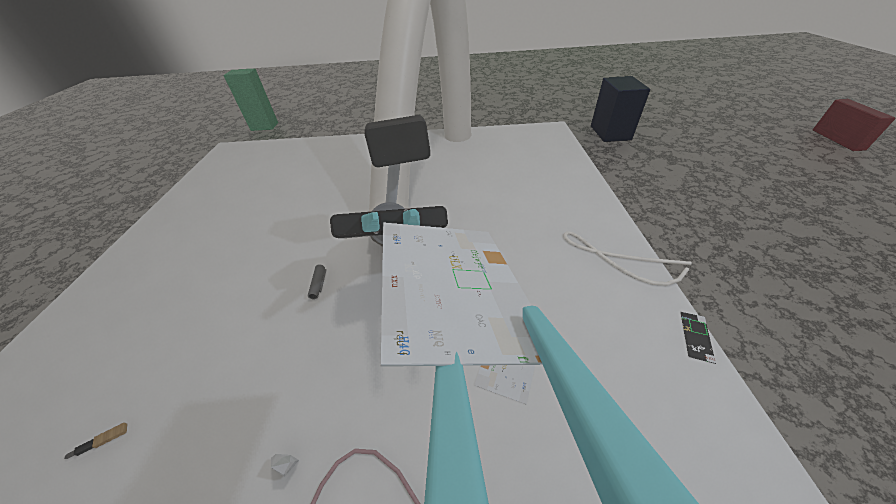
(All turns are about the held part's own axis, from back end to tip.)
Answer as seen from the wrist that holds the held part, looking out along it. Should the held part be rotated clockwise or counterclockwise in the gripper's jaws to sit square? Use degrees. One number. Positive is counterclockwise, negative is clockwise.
+15
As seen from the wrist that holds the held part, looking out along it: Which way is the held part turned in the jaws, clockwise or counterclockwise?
clockwise
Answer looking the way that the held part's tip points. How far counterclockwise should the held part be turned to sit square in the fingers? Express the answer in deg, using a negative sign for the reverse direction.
+15
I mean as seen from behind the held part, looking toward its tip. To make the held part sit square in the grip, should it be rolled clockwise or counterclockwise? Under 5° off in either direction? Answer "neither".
counterclockwise
